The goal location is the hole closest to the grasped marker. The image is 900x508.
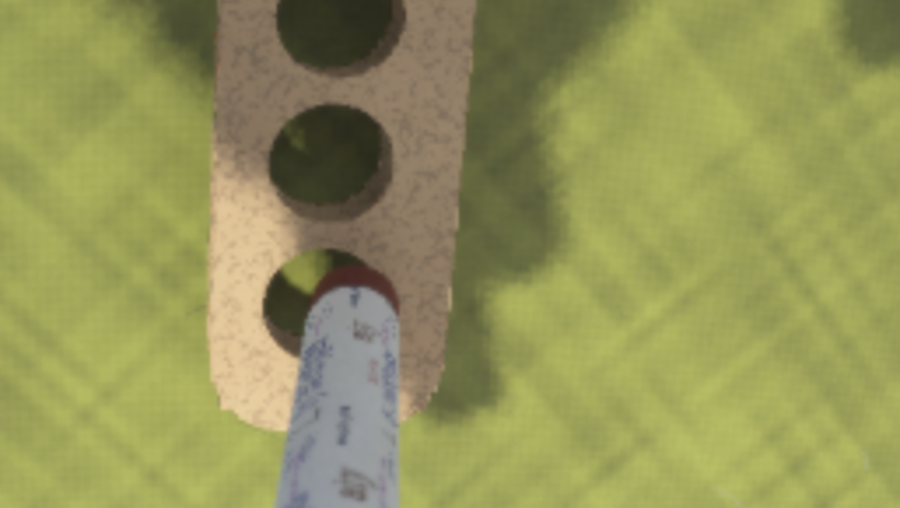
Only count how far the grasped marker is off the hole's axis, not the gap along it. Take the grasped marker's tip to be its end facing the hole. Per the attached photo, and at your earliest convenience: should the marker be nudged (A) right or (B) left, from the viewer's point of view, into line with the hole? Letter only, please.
B
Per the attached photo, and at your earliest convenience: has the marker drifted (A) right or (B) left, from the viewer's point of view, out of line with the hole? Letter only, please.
A
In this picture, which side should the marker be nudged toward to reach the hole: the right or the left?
It should be nudged toward the left.
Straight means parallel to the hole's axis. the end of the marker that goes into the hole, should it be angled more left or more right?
left
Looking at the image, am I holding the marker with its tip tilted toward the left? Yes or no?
No
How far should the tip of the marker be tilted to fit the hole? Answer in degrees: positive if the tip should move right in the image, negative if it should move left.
-8.4°
